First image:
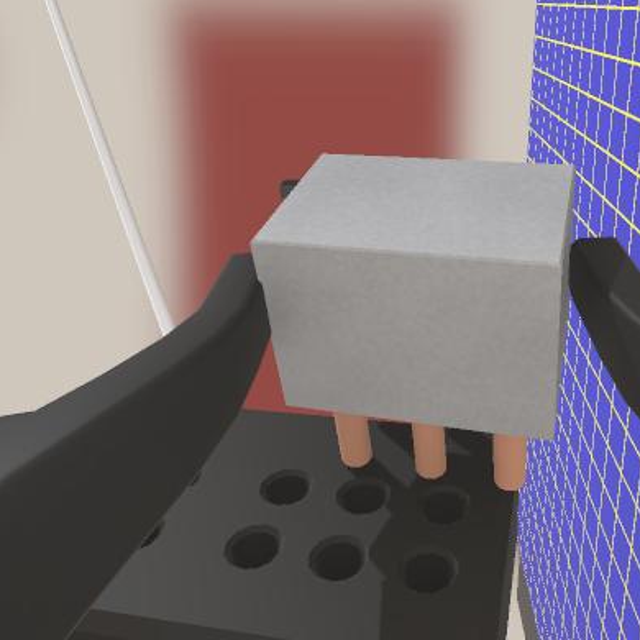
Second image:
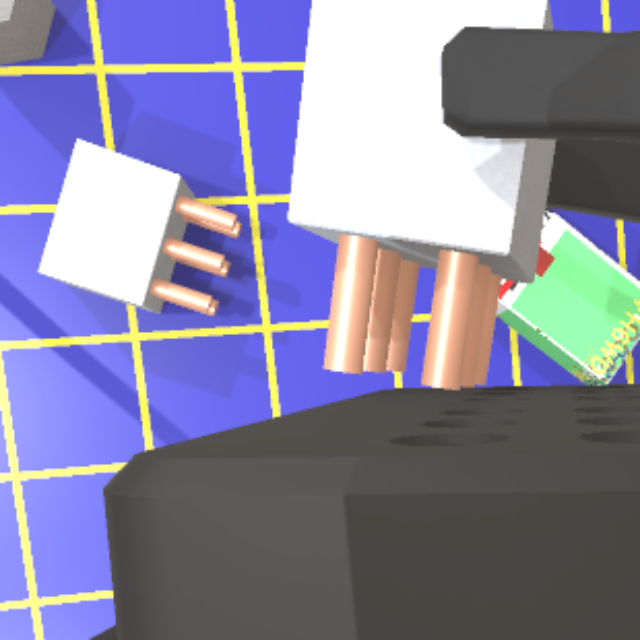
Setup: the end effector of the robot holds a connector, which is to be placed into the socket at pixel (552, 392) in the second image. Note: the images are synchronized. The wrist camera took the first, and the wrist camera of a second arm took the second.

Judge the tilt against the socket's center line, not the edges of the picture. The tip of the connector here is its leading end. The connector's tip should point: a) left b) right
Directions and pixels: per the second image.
b

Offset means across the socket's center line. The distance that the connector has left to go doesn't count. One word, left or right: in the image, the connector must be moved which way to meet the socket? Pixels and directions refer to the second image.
right

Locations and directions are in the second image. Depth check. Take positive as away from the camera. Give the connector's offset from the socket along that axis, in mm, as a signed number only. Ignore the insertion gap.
+10.9

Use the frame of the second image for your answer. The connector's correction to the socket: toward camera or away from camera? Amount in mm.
Toward camera, 10.9 mm.

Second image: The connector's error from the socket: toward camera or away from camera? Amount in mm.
Away from camera, 10.9 mm.
